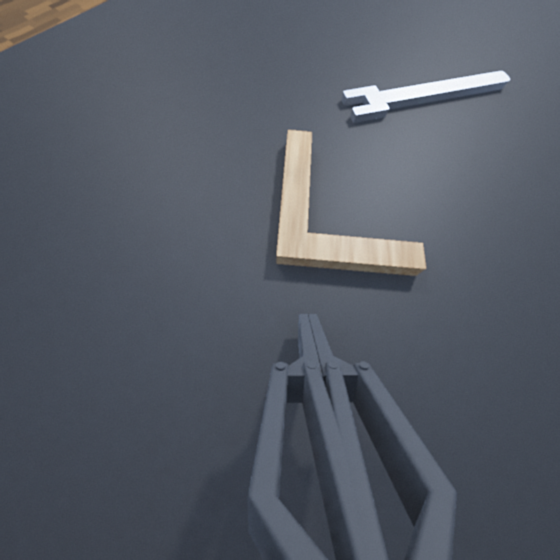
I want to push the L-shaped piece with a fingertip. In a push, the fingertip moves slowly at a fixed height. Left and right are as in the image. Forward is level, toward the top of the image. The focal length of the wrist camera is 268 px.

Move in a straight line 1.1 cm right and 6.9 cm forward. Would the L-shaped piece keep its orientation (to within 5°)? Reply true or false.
true

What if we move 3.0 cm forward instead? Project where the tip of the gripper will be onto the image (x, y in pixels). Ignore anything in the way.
(305, 283)

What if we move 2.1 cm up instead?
(311, 318)
